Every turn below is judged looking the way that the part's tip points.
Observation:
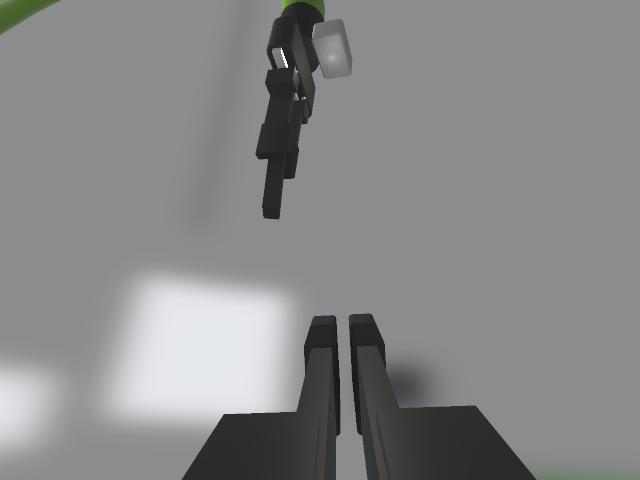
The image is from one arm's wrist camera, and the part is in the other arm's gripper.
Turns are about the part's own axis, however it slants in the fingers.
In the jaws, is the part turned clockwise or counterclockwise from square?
Counterclockwise
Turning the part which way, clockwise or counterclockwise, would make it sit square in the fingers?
Clockwise
